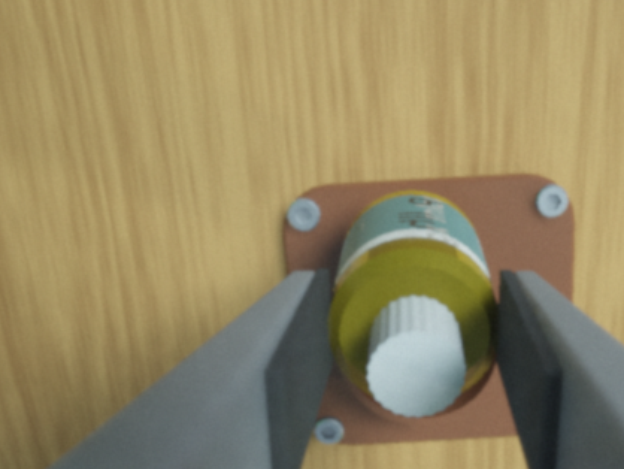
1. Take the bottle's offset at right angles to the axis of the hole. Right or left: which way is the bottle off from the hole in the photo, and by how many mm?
Left, 2 mm
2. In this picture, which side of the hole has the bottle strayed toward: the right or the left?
It has strayed toward the left.
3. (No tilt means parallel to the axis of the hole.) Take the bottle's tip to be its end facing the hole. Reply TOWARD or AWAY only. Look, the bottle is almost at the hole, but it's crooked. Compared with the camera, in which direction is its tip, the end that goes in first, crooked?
TOWARD
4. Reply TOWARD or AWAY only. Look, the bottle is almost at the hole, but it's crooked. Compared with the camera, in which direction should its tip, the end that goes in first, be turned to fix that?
AWAY
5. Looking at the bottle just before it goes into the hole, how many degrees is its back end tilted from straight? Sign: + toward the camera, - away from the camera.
-5°
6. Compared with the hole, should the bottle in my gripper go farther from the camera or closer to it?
It should go farther from the camera.
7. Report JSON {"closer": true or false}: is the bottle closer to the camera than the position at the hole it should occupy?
{"closer": true}
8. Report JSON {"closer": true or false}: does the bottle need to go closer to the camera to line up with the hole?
{"closer": false}
